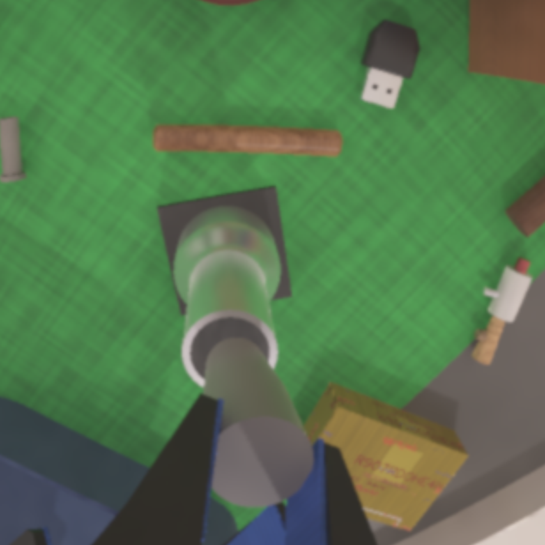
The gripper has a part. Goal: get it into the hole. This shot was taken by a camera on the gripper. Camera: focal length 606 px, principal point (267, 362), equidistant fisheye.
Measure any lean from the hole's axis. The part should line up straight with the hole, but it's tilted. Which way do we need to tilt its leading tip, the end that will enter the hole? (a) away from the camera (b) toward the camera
b

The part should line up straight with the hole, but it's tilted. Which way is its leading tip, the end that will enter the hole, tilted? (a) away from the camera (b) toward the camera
a

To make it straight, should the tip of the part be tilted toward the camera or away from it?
The tip should be tilted 4° toward the camera.

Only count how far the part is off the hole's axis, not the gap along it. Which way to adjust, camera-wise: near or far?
Near.

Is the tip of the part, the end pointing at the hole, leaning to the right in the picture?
No

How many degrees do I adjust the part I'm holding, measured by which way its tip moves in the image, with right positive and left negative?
5°

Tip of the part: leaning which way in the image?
Left

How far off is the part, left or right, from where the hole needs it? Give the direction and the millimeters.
1.2 mm right

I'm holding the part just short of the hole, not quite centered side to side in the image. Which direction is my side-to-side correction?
Leftward.

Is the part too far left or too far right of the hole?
right
